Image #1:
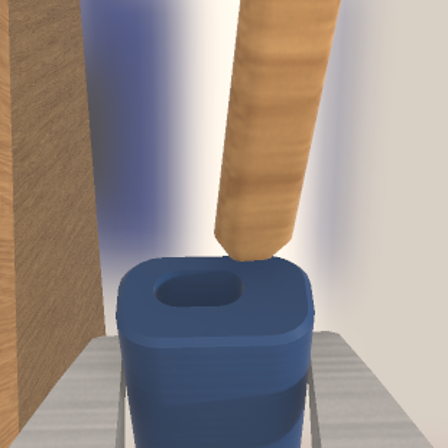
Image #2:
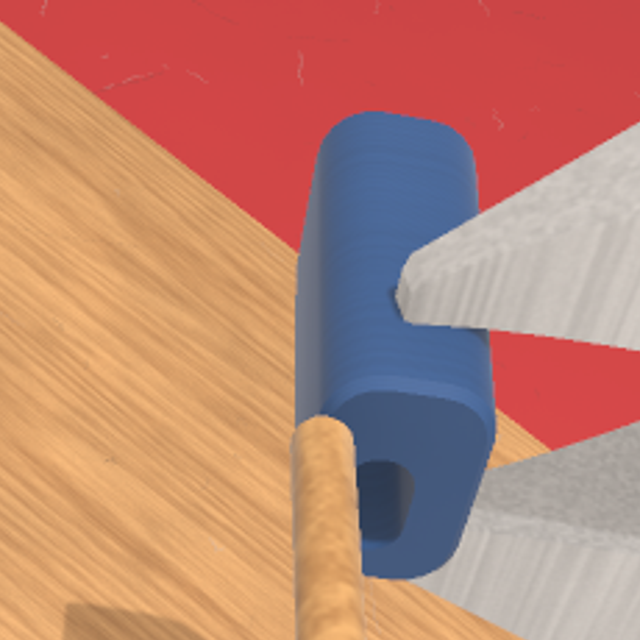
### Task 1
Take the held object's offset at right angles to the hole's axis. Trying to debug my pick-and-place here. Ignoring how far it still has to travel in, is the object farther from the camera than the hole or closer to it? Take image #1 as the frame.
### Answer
Farther

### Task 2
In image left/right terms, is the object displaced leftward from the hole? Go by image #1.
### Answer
No

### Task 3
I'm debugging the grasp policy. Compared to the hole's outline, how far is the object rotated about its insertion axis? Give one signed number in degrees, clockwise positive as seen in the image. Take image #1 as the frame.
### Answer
-12°

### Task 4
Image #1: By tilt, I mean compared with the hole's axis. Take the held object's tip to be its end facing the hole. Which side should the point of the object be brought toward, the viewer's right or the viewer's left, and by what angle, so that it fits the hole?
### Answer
The viewer's right, 6°
